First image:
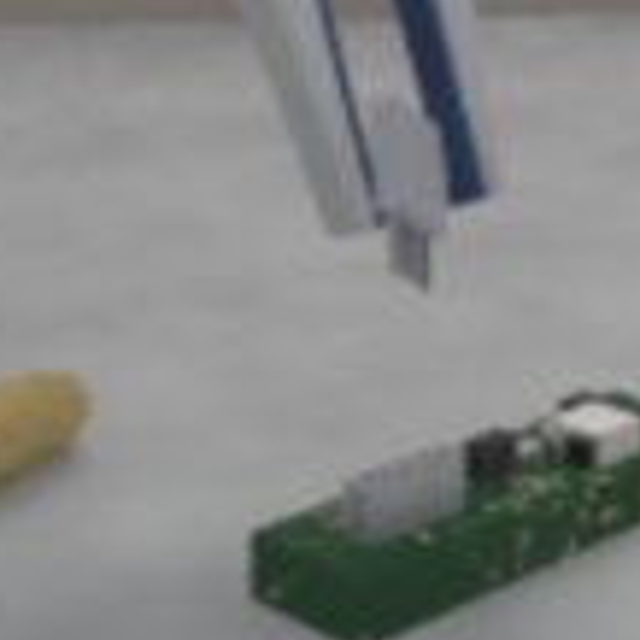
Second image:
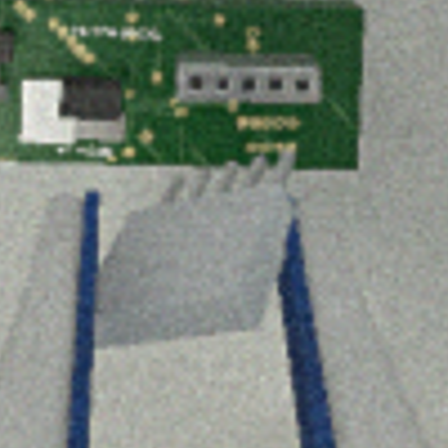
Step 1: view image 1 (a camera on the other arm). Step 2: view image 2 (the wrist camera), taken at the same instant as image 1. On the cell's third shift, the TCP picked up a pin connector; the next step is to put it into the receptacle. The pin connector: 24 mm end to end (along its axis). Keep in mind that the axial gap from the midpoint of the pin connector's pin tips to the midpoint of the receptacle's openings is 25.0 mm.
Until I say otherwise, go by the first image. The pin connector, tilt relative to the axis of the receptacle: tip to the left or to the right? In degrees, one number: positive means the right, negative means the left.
0
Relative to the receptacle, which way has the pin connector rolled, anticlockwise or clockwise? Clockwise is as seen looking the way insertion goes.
anticlockwise
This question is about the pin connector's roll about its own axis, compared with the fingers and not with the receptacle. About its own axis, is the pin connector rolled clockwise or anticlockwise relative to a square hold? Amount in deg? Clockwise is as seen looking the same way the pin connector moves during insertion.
31° anticlockwise
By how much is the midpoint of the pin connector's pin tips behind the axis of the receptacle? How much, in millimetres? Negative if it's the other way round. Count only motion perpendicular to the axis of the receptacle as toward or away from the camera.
5.2
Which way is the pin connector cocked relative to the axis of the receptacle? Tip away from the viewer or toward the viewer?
toward
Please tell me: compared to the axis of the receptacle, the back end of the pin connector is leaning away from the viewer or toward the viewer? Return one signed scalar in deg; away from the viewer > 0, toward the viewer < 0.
30
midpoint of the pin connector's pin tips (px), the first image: [409, 281]
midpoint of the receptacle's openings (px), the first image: [405, 463]
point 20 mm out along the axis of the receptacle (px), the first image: [404, 327]
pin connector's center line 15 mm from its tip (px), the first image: [408, 177]
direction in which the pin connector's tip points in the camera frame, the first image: [0.03, 0.96, -0.26]
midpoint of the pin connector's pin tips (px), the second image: [233, 165]
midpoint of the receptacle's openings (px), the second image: [249, 85]
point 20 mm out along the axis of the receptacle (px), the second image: [267, 125]
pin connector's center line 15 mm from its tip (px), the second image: [191, 257]
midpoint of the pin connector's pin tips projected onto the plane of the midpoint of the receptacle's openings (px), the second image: [217, 108]
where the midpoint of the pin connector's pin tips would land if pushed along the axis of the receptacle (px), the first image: [411, 449]
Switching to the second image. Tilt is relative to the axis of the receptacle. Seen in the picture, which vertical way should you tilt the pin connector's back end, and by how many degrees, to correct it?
Up, 21°
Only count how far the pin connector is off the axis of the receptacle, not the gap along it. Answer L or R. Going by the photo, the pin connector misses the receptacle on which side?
L
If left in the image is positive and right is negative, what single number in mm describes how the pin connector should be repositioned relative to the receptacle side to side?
-4.3 mm
